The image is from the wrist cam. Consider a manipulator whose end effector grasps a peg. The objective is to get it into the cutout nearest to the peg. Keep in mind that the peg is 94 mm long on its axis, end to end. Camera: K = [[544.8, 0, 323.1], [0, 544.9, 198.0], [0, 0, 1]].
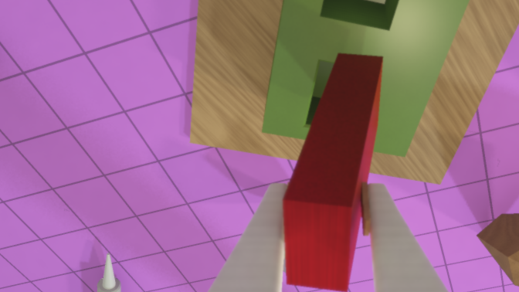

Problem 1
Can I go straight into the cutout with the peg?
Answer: Not yet. Tilt the peg's tail end 9° to the right and 7° further from the camera, pivoting on its tip. Roll it 12° clockwise, as seen from its tail end. Shift the peg 10.1 mm to the left and 8.5 mm further from the camera. Then push it straight in.
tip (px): (358, 90)
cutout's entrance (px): (334, 99)
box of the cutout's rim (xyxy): [305, 61, 366, 132]
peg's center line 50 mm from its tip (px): (340, 158)
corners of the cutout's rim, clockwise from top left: (320, 61), (366, 70), (347, 132), (305, 125)
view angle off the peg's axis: 27°
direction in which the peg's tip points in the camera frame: [0.17, -0.60, 0.78]
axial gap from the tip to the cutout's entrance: 8.0 mm
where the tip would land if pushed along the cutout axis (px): (357, 80)
